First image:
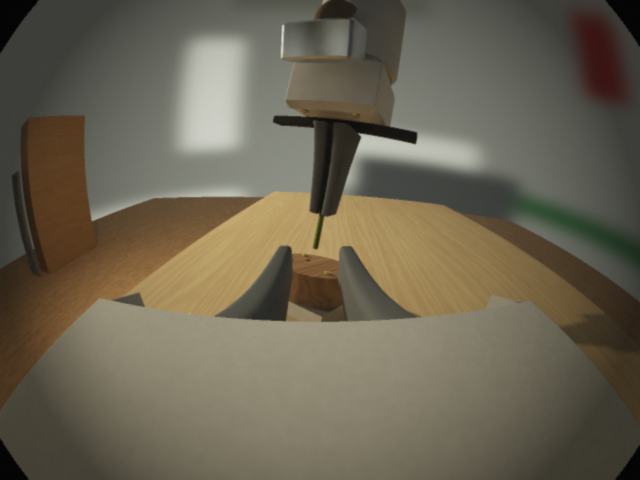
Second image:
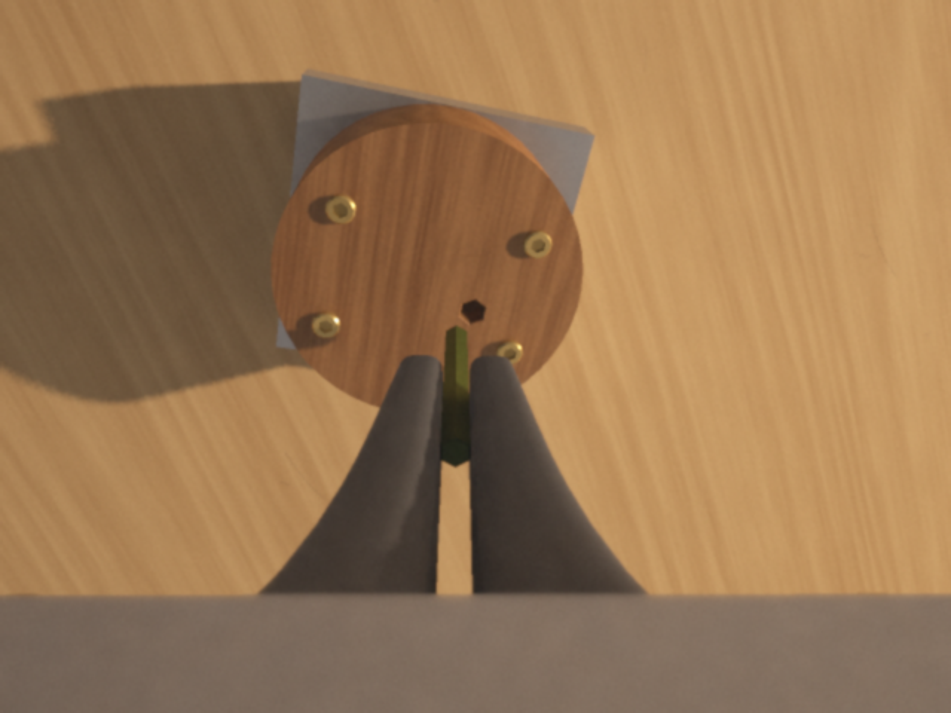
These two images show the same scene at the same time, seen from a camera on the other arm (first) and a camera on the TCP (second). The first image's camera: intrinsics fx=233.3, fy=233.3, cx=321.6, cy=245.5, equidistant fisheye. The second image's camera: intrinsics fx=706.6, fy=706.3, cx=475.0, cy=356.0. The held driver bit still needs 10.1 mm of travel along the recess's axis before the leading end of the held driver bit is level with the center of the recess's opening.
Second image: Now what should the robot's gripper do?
Tilt the held driver bit's rear end 3° right and 7° to the far side, pivoting on its leading end. Twist it 11° clockwise, as seen from its rear end. Shift the held driver bit 4 mm right and 1 mm to the far side. Then push it straight in.
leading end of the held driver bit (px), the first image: (315, 248)
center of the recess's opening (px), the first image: (308, 260)
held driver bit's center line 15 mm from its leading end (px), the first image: (319, 229)
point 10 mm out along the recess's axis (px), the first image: (310, 247)
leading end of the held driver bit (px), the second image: (456, 336)
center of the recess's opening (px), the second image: (472, 312)
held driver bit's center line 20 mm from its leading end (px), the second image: (455, 382)
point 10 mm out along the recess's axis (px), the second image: (477, 335)
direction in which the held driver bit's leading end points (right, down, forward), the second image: [-0.02, -0.37, 0.93]
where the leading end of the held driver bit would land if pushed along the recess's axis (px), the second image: (453, 312)
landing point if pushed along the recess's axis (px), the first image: (313, 261)
